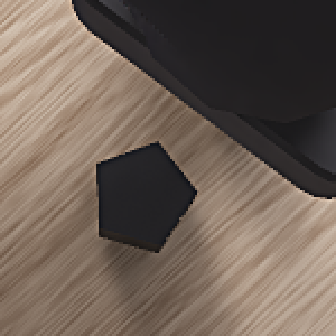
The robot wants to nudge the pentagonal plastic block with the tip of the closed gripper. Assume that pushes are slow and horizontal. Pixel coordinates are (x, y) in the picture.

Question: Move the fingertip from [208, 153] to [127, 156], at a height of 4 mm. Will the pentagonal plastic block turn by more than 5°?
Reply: Yes.
